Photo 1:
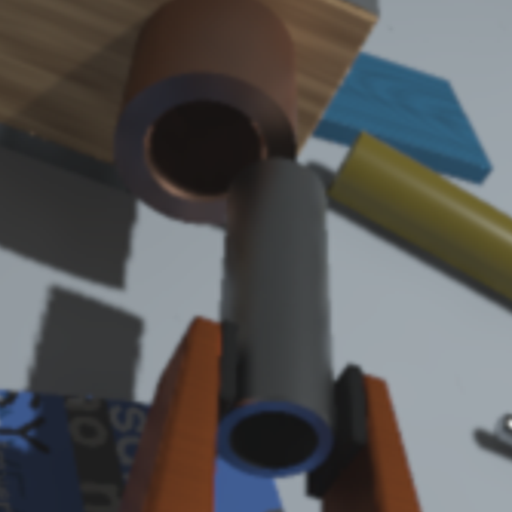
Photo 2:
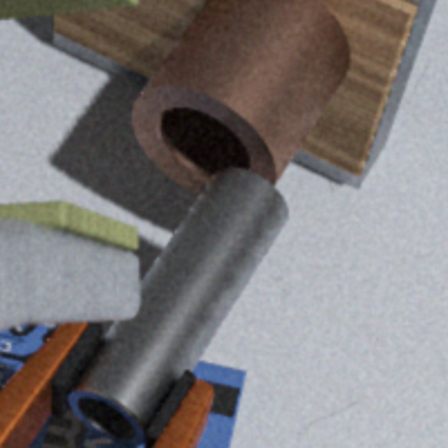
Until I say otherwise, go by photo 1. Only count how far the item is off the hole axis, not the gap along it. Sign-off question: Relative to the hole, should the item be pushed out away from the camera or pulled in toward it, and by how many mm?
In toward the camera, 4.7 mm

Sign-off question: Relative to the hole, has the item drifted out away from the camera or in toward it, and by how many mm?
Out away from the camera, 4.7 mm

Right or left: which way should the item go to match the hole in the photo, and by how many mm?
Left, 13.2 mm
